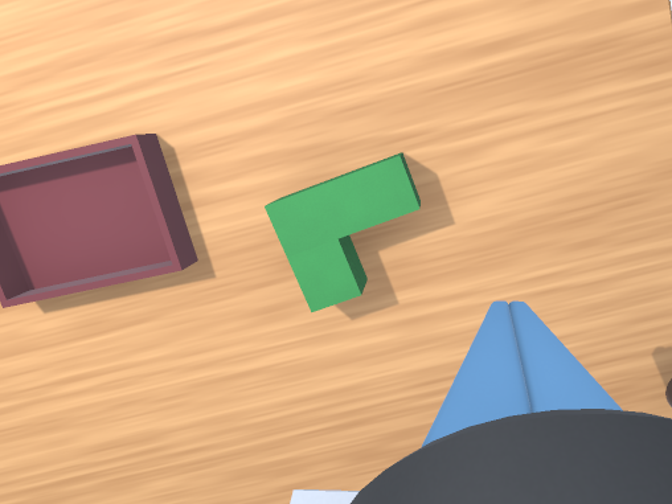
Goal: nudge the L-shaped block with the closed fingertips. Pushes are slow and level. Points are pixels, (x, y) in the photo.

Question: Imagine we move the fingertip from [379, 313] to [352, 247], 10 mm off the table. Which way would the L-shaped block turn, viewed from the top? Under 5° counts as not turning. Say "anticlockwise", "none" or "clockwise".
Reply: none
